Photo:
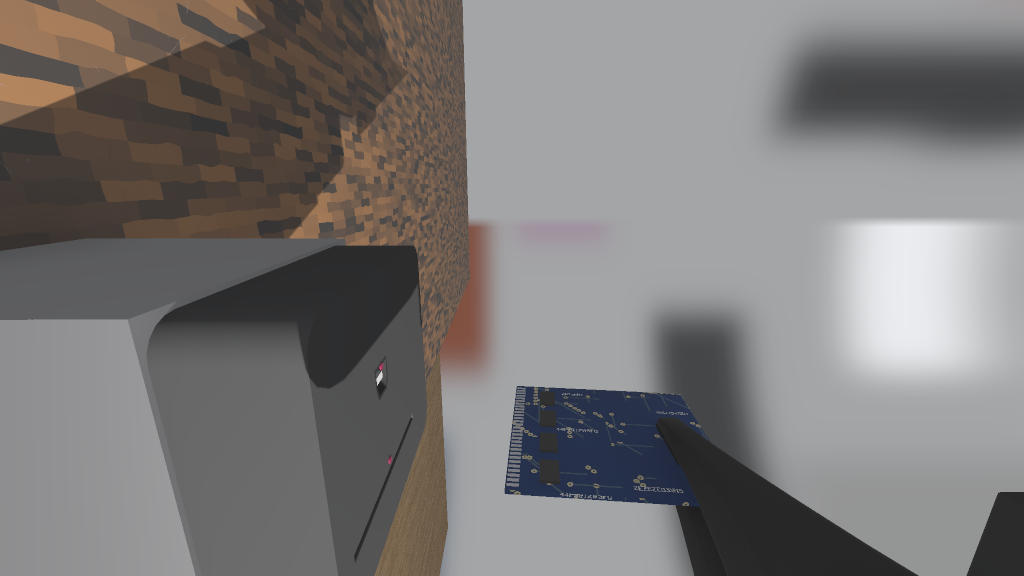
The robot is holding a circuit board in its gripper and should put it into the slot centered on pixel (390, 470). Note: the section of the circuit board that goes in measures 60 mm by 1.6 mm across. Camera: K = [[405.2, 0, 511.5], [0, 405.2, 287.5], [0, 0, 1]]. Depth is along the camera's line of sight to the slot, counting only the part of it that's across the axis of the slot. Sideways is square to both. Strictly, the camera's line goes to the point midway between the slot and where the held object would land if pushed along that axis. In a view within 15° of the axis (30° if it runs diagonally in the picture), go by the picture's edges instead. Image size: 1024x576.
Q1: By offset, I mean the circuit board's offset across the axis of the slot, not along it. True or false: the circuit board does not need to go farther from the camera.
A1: True

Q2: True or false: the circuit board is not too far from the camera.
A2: False

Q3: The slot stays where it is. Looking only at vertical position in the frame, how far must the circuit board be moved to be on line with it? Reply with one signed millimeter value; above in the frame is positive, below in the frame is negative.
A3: -13 mm

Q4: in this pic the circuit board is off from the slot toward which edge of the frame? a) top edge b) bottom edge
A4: a

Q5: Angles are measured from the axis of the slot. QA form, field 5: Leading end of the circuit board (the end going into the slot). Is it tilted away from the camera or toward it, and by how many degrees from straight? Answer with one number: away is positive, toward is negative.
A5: 2.9°

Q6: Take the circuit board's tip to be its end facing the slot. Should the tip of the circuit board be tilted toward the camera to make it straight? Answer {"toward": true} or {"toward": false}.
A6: {"toward": true}

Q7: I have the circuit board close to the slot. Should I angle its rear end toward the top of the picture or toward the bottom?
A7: Top

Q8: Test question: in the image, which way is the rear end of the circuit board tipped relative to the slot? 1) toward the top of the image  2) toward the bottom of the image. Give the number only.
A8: 2
